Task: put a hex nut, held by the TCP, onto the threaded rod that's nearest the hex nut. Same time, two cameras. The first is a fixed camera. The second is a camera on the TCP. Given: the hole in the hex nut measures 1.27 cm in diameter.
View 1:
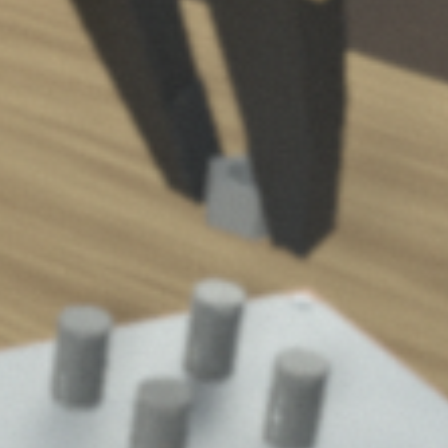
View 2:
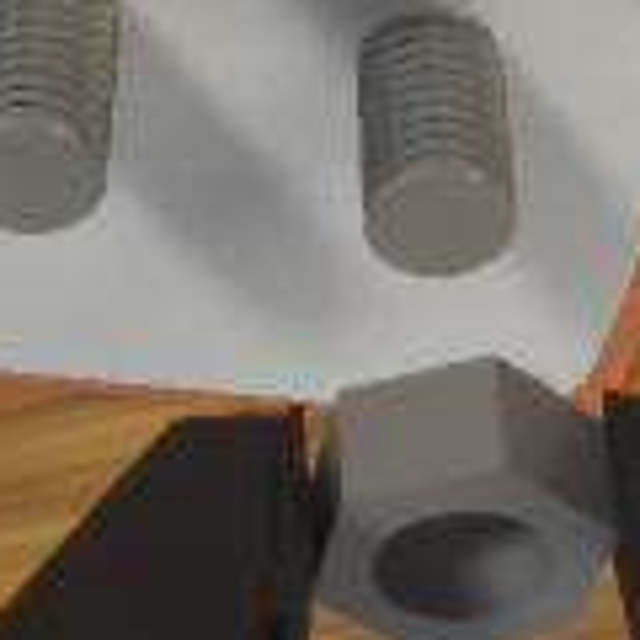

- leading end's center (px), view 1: [250, 217]
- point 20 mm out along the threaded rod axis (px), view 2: [456, 434]
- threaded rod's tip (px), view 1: [219, 292]
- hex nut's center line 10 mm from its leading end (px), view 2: [463, 565]
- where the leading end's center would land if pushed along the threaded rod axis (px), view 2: [442, 286]
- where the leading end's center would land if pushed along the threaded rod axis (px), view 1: [239, 284]
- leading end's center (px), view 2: [454, 452]
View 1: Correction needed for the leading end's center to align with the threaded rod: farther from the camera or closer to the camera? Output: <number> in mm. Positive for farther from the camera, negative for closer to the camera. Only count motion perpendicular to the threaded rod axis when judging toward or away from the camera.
-5
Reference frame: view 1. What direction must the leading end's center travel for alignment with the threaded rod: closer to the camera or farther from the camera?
closer
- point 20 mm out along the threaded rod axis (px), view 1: [232, 210]
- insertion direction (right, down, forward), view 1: [-0.09, 0.89, 0.45]
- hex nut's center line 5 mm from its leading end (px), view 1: [253, 197]
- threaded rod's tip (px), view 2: [441, 227]
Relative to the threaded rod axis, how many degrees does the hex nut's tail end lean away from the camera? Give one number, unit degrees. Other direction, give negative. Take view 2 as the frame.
0
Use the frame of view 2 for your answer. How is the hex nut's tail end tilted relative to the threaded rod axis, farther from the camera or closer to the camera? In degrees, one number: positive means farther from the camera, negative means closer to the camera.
0
